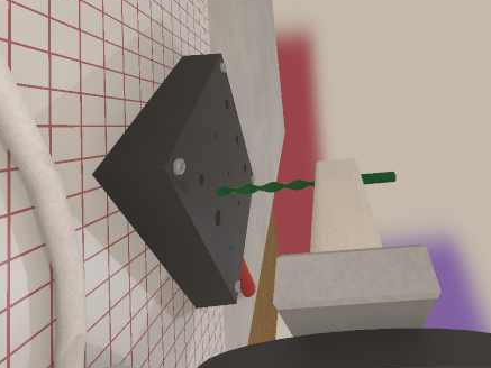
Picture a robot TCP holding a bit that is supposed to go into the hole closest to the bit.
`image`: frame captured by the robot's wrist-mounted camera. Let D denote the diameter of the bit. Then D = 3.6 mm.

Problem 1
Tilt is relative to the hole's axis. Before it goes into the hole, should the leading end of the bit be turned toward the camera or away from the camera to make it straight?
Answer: toward
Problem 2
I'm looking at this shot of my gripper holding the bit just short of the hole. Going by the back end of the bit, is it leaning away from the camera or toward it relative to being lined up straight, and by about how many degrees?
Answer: Toward the camera, 5°
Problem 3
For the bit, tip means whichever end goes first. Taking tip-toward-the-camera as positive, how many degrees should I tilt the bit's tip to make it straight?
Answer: 5 degrees
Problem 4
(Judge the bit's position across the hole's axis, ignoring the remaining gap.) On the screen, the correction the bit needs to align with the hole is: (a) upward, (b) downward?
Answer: (a) upward
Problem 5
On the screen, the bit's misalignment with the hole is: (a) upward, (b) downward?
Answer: (b) downward
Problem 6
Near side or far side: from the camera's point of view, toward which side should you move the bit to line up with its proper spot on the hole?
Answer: Far side
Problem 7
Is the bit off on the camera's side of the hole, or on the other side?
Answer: the camera's side
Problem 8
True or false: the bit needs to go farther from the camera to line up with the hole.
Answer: True
